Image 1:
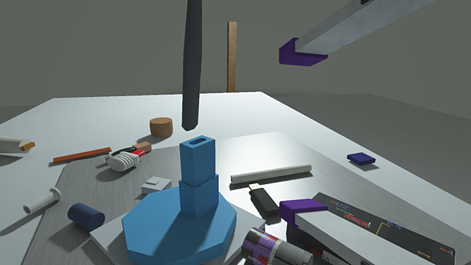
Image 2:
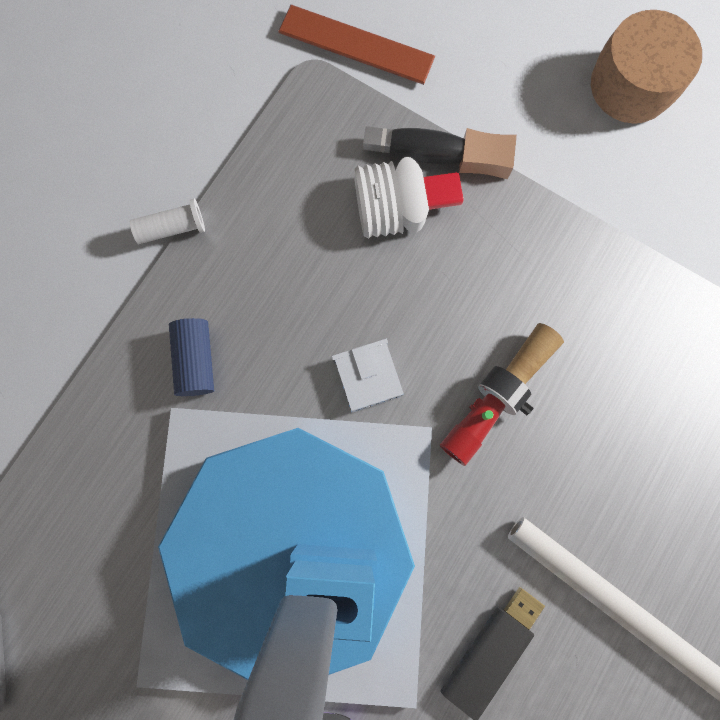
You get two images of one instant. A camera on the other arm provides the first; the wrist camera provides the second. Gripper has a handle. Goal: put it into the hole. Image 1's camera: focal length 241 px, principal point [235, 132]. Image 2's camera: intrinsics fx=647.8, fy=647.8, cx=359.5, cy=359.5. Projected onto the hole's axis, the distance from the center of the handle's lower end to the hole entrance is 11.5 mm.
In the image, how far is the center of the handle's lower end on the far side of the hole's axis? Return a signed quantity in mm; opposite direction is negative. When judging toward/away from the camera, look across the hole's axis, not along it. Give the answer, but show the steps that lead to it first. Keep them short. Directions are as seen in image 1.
Leading end at [189, 129], hole at [197, 141]
Gap along the axis ≈ 11.5 mm
Pushed straight in, it lands at [190, 141]
Its miss has a component of 0.3 px to the near side
Scale that way ≈ 0.44 px/mm
Offset = 0.3 / 0.44 = 0.7 mm
Answer: -0.7
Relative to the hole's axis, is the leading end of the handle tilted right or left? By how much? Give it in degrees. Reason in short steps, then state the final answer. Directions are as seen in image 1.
Leading end at [189, 129]
50 mm back along its center line: [192, 69]
If it were straight, that would be at [186, 68]
The difference has a component of 5.3 px right
At about 1.33 px/mm, that's 5.3 / 1.33 = 4.0 mm
Its rear end leans asin(4.0 / 50) = 5° that way, so its leading end points left
Answer: Left, 5°
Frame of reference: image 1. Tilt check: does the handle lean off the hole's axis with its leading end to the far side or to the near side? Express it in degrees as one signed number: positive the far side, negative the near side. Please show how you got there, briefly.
If it were straight, the handle would be seen about 71° from end-on
It's seen about 64° from end-on
Its rear end leans 71 - 64 = 7° to the near side, so its leading end points to the far side
Answer: +7
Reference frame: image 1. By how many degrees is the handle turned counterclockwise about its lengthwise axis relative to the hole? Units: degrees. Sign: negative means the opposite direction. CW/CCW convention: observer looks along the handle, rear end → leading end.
0
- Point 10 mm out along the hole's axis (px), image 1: [197, 130]
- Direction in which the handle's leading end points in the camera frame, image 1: [-0.12, 0.89, 0.43]
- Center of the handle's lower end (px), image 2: [309, 603]
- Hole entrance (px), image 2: [328, 609]
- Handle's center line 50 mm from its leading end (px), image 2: [287, 686]
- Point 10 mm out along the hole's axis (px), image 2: [326, 616]
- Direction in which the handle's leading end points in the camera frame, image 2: [0.01, 0.04, 1.00]
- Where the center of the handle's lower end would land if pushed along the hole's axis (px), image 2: [311, 595]
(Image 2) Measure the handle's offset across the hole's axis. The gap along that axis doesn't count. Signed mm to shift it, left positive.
-4.9 mm
